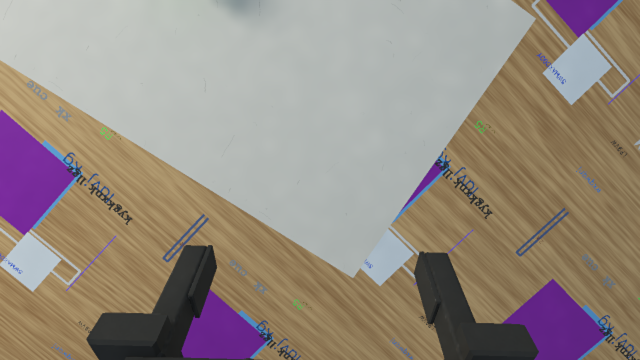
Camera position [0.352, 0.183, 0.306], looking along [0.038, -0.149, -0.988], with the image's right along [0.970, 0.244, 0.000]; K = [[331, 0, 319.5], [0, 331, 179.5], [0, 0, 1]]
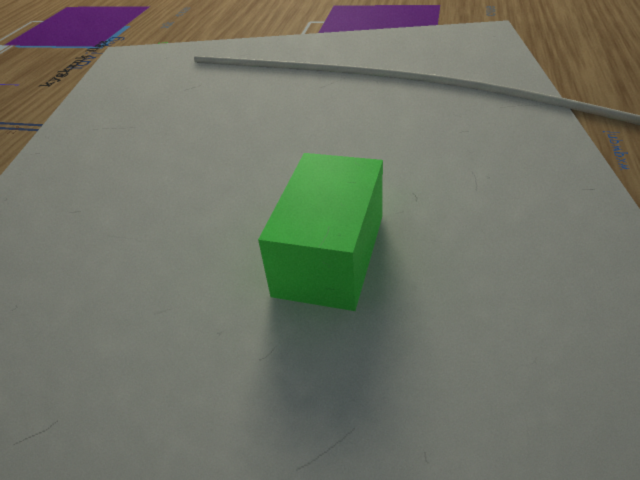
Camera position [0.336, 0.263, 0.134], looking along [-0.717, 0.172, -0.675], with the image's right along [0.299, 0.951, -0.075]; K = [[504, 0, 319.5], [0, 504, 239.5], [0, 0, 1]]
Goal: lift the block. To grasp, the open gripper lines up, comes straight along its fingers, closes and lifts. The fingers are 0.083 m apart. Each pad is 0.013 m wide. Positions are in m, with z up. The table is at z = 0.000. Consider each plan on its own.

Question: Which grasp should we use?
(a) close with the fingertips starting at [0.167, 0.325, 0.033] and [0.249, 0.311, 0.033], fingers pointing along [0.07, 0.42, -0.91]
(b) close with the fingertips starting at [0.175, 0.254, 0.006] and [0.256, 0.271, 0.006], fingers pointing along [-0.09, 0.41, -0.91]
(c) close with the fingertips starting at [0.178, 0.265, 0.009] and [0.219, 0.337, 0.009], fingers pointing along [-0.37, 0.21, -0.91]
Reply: (c)

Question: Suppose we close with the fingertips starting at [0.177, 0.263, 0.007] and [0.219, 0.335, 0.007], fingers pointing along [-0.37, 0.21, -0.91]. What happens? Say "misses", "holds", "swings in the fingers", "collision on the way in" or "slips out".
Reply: holds
